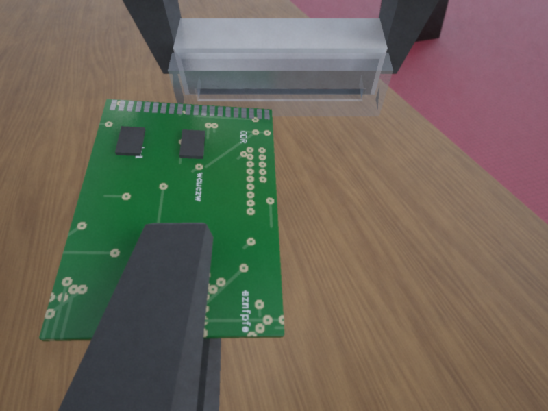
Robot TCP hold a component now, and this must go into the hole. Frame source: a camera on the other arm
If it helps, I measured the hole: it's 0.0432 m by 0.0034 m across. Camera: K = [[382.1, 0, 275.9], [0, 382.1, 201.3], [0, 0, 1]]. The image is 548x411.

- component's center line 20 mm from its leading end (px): [185, 167]
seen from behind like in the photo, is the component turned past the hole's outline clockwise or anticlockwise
clockwise
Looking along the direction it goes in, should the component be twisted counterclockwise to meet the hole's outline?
Yes.
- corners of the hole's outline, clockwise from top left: [196, 89], [364, 89], [361, 100], [198, 100]
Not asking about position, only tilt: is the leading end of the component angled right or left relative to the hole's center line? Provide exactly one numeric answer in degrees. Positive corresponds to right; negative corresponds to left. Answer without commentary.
-3
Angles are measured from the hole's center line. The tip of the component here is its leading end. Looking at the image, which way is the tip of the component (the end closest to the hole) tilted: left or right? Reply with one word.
left
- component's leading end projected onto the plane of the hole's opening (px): [193, 96]
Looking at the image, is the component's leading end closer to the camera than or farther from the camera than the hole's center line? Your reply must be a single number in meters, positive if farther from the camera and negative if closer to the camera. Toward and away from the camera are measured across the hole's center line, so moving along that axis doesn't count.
+0.0040
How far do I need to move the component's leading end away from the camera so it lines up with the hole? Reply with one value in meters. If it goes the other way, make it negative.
-0.0040
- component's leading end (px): [191, 106]
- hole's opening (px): [280, 95]
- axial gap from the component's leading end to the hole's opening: 0.0035 m
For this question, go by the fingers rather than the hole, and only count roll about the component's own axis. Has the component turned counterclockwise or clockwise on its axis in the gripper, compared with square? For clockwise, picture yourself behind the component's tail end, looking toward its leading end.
clockwise
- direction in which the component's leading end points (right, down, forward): [-0.05, -0.84, 0.54]
